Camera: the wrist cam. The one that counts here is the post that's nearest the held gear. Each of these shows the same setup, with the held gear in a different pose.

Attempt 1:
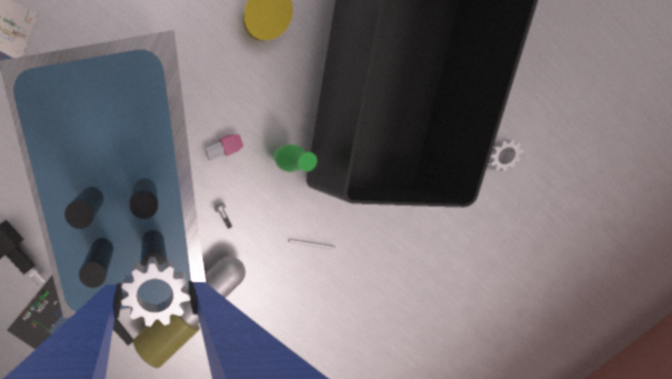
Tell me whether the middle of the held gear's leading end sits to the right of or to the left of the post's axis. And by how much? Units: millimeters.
0.0 mm
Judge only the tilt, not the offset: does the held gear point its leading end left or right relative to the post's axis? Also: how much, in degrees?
0.0°
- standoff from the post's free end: 25.8 mm

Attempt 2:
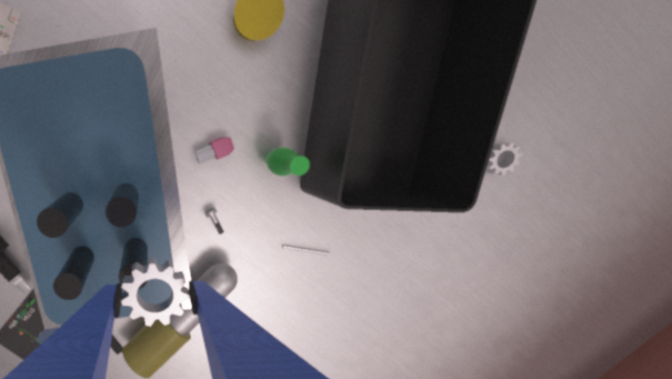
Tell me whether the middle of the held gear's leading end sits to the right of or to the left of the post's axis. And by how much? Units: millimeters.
right, 9.8 mm
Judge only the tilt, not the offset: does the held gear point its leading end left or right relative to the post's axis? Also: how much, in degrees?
right, 0.1°
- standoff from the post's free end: 13.8 mm

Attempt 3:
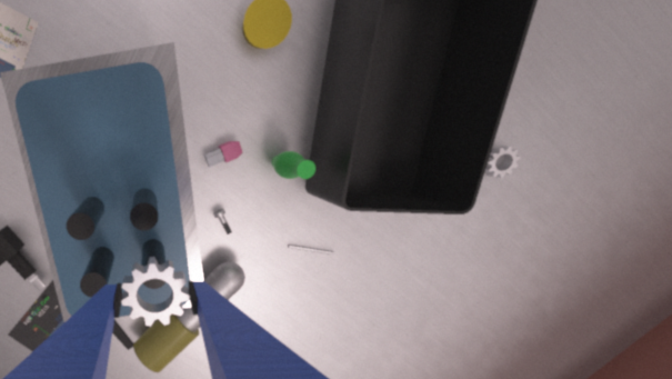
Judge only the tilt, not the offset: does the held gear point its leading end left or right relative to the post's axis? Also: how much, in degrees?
0.0°
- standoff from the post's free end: 26.7 mm

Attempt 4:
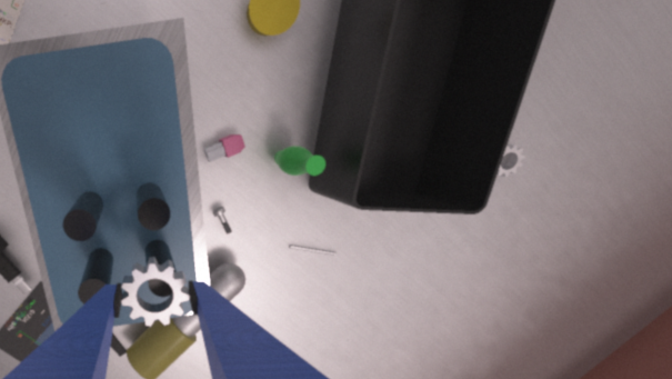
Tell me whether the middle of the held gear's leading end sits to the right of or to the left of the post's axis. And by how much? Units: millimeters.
left, 4.2 mm
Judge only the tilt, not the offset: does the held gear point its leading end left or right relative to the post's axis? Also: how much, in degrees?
right, 2.5°
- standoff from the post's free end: 3.7 mm
